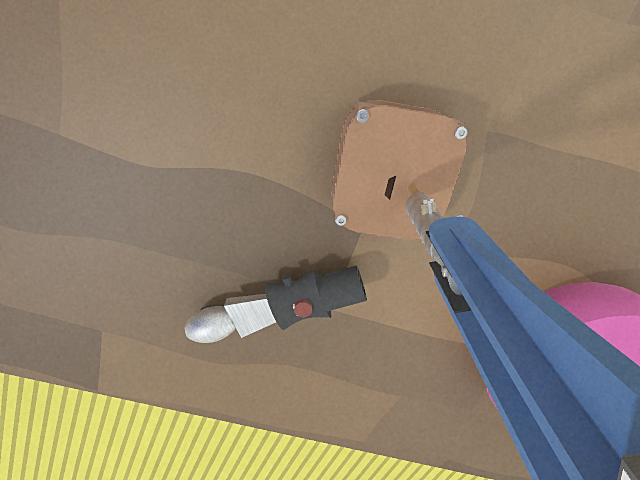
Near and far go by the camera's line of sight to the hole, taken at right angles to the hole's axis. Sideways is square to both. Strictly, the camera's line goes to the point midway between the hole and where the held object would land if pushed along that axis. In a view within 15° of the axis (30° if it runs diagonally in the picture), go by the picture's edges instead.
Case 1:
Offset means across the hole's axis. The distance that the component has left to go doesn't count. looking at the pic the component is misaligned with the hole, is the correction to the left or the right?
to the left
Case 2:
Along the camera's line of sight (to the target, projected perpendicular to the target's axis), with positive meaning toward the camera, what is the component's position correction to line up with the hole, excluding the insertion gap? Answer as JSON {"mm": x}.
{"mm": 6.3}
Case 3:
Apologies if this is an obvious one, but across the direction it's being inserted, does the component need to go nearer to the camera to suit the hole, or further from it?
nearer
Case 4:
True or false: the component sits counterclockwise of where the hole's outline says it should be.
True.
